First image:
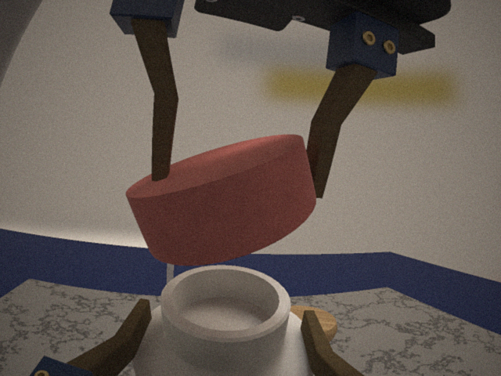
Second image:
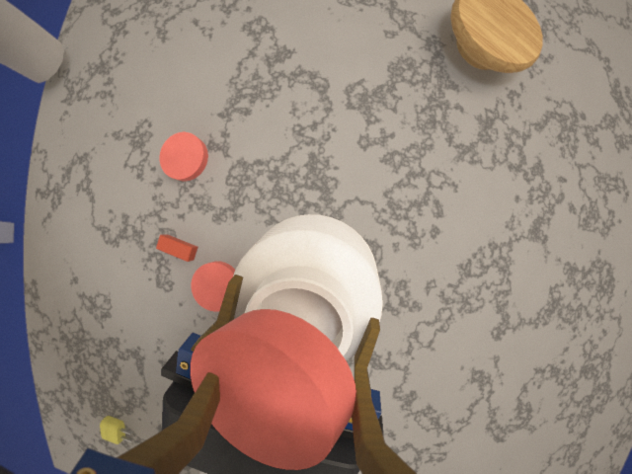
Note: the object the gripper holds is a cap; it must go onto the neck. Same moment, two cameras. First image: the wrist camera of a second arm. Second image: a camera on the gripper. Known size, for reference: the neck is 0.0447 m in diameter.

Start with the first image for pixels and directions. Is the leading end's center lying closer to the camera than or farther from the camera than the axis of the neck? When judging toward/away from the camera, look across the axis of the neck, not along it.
closer
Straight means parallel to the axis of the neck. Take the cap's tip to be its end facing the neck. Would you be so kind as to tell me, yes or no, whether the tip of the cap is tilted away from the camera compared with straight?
Yes
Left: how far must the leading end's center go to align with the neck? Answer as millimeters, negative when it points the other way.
0.3
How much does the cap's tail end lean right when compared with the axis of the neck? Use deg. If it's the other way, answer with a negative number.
-20
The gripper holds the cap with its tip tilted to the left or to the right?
The tip is tilted to the right.
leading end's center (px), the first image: (230, 216)
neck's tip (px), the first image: (225, 295)
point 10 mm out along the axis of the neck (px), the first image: (226, 270)
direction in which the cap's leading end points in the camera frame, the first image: [0.27, 0.92, 0.28]
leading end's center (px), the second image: (283, 379)
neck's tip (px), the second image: (297, 330)
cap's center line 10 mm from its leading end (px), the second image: (267, 395)
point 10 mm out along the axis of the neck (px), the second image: (293, 343)
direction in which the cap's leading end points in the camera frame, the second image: [0.43, -0.19, 0.88]
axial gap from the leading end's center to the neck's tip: 29.6 mm
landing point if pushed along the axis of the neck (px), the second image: (296, 335)
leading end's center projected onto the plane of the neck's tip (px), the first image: (226, 299)
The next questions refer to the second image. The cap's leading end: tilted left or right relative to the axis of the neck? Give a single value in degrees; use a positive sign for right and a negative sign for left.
20
